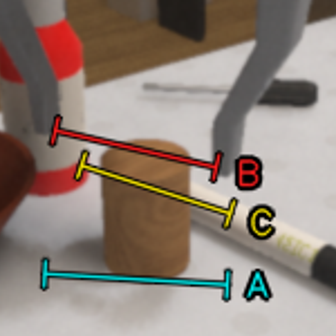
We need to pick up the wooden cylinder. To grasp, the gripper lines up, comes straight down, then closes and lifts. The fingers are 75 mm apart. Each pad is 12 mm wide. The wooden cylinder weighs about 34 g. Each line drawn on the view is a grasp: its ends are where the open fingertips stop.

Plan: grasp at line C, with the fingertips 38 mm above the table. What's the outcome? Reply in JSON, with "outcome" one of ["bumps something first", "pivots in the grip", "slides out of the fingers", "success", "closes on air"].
{"outcome": "success"}
